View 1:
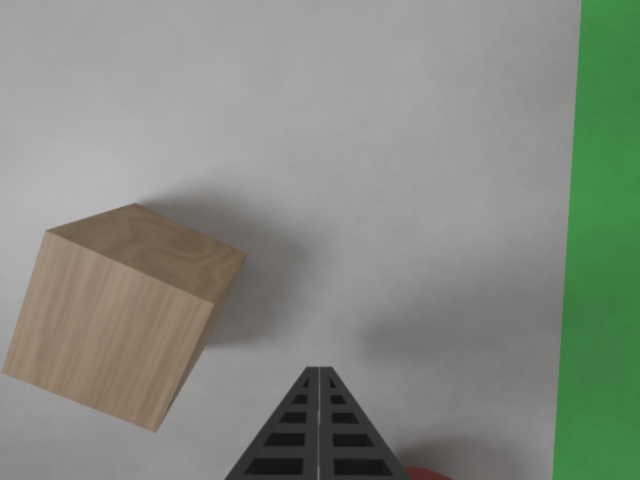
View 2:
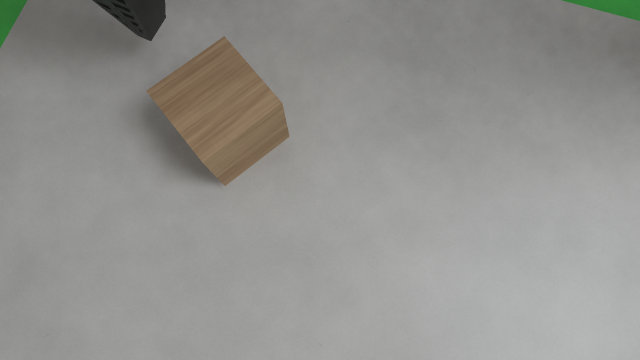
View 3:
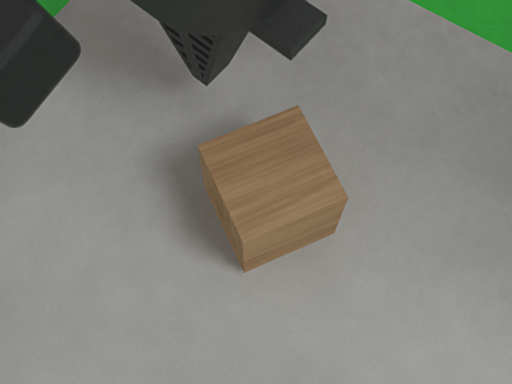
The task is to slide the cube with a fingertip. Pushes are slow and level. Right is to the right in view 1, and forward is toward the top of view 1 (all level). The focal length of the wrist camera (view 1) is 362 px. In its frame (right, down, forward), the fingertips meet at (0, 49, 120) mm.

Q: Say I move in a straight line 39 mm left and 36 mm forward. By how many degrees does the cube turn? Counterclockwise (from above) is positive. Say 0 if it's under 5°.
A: 31

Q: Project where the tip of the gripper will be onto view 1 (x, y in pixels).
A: (193, 285)

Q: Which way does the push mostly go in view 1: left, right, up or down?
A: left
